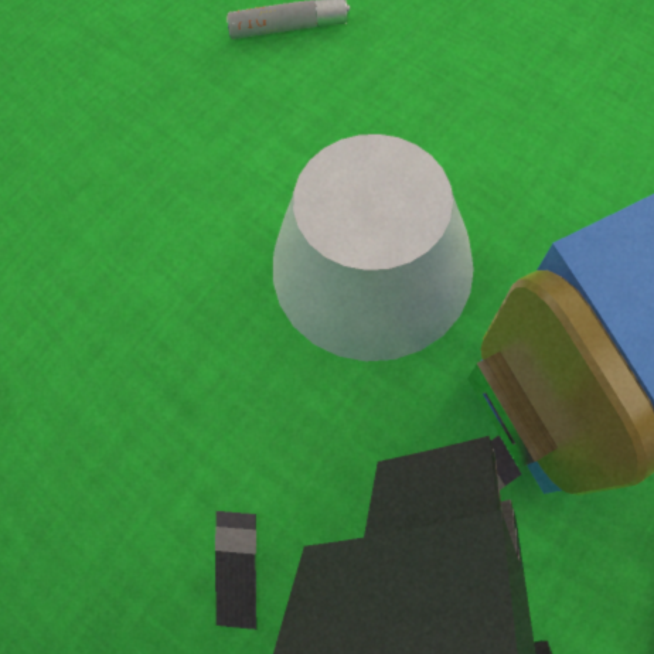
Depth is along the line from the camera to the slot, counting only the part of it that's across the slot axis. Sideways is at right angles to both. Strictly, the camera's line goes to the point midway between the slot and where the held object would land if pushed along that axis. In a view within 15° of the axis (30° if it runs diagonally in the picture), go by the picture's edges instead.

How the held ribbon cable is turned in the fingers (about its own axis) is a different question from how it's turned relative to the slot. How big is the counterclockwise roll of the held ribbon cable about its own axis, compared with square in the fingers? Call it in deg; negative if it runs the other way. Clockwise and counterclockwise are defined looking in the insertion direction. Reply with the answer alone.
5

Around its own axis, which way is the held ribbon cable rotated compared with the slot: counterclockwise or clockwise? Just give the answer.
clockwise

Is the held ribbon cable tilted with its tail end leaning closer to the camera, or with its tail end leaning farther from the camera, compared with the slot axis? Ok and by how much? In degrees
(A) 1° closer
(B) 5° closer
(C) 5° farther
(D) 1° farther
C

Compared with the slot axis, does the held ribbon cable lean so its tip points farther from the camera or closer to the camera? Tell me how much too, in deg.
5° closer

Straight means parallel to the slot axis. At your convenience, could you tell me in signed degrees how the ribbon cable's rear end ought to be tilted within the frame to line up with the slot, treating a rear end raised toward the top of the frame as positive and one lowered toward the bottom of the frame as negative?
+6°

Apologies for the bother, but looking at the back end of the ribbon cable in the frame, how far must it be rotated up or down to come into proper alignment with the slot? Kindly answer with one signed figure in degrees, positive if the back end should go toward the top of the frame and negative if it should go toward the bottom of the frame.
+6°
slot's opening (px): [498, 418]
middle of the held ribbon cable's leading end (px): [510, 455]
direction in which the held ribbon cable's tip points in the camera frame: [0.82, -0.50, 0.27]
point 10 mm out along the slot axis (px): [452, 443]
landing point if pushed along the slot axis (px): [515, 452]
